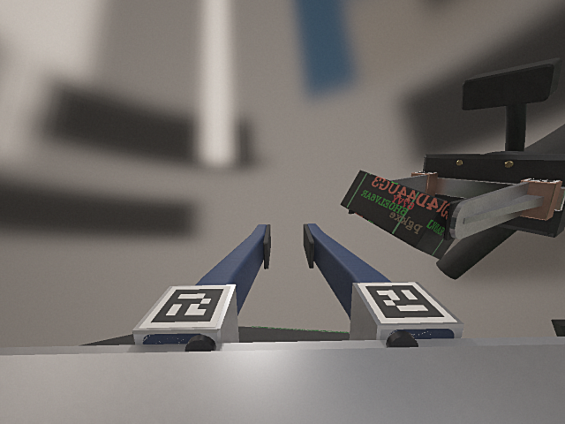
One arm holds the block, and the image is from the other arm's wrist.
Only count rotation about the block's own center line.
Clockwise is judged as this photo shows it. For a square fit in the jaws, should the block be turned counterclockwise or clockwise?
counterclockwise

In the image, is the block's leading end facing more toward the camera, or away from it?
toward

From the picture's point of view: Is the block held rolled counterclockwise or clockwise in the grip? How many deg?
clockwise, 12.2°

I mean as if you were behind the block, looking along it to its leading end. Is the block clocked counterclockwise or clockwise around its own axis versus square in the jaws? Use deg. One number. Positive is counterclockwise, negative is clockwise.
12.2
